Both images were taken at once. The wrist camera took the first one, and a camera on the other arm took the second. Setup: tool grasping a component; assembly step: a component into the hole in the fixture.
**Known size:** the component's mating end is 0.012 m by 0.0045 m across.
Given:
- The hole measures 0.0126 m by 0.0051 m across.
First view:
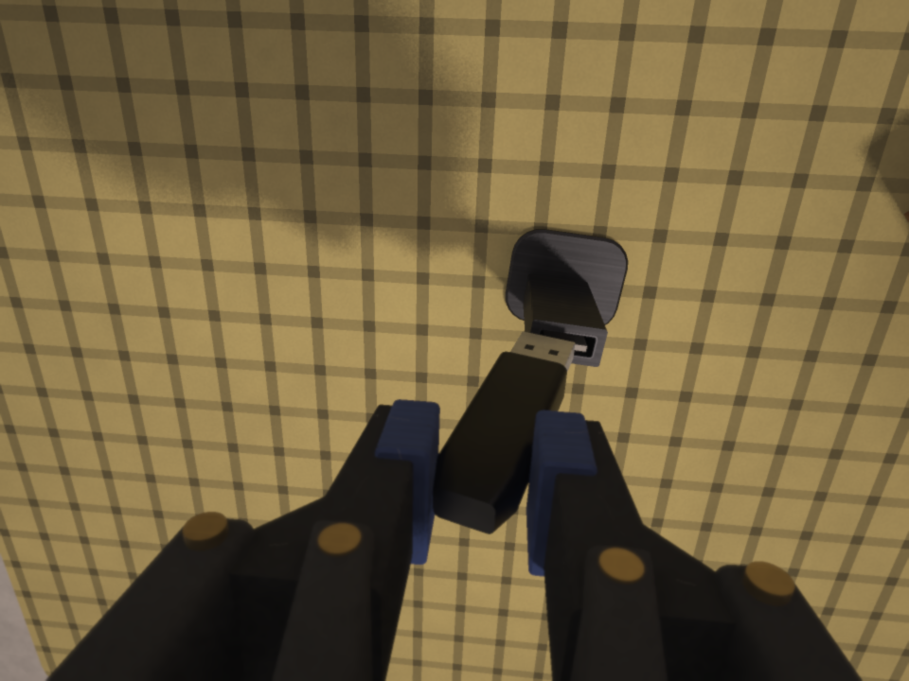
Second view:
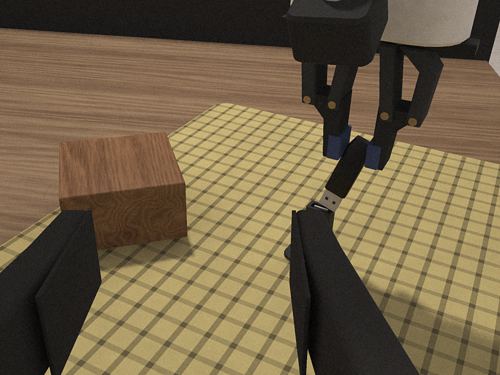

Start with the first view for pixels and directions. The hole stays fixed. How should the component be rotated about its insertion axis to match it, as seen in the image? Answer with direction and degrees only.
clockwise 4.9 degrees
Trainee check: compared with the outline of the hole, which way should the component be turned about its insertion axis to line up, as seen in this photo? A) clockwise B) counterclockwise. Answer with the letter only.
A
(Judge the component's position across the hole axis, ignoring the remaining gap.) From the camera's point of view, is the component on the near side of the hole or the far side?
The near side.
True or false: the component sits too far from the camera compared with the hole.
False
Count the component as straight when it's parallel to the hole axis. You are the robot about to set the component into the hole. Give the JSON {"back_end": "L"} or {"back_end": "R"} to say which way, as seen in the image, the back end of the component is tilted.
{"back_end": "L"}
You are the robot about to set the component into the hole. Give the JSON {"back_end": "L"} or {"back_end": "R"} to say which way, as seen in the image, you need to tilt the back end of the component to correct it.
{"back_end": "R"}
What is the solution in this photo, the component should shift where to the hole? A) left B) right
B
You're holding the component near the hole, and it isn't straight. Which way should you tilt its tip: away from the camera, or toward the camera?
away
